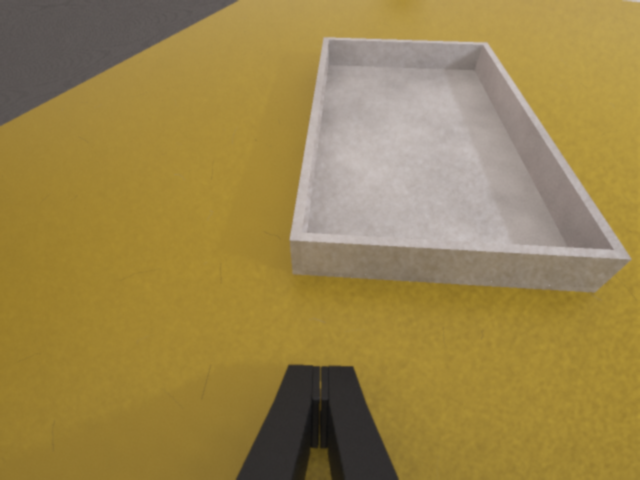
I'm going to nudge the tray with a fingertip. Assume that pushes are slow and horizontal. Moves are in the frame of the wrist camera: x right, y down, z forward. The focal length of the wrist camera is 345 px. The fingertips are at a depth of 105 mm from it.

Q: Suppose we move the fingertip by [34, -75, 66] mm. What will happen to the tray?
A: It slides along with almost no turn.

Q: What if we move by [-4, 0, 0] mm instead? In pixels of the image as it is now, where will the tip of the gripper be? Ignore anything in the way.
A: [306, 388]

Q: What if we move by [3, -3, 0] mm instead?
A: [331, 377]

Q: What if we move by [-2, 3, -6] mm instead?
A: [311, 408]
